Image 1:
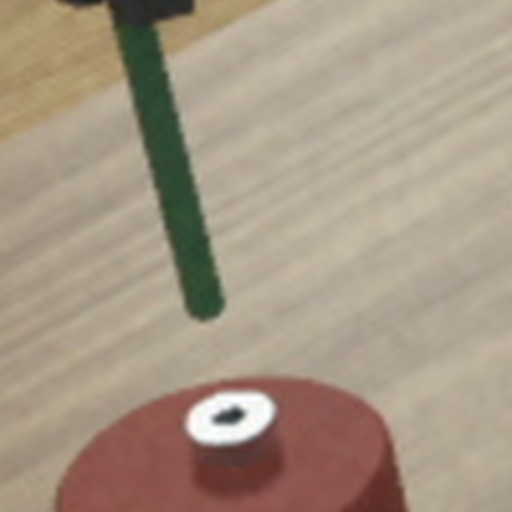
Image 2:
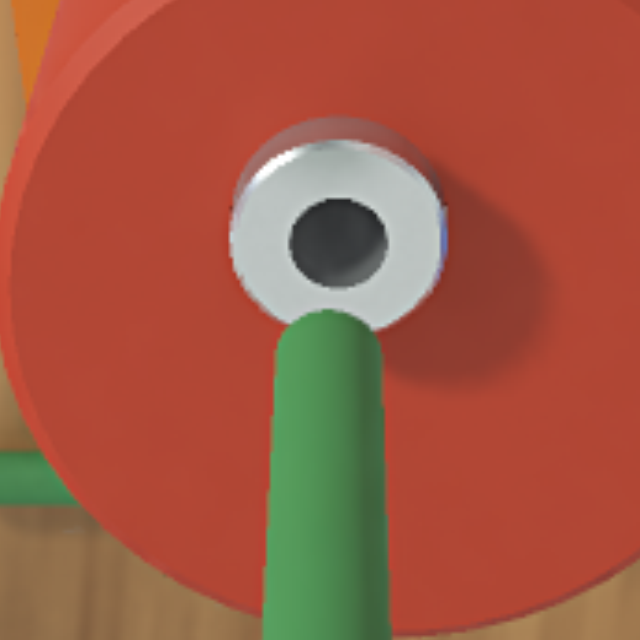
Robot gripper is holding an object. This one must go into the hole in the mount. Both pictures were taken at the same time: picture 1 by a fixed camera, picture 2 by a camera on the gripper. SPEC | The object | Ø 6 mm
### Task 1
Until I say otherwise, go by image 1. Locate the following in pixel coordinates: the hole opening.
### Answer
[229, 416]
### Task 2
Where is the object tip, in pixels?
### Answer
[207, 314]
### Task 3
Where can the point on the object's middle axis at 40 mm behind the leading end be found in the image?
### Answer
[149, 85]
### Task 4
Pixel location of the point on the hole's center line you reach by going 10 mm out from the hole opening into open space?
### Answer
[216, 362]
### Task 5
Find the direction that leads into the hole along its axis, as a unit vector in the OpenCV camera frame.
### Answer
[0.11, 0.80, 0.59]
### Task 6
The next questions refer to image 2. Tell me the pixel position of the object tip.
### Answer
[328, 350]
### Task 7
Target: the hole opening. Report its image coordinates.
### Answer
[338, 243]
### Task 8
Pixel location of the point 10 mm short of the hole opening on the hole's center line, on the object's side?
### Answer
[338, 308]
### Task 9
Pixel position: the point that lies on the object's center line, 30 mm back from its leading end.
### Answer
[326, 622]
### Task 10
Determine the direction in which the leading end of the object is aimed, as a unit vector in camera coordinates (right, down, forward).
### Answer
[0.03, -0.39, 0.92]
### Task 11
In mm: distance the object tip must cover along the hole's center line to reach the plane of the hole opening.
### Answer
18.0 mm
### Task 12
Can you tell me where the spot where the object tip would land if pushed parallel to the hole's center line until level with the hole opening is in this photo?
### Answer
[329, 228]
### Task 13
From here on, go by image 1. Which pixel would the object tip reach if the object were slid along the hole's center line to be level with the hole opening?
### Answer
[232, 412]
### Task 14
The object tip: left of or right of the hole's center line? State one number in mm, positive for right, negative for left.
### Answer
0.5
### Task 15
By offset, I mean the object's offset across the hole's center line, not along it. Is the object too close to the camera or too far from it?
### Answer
Too far
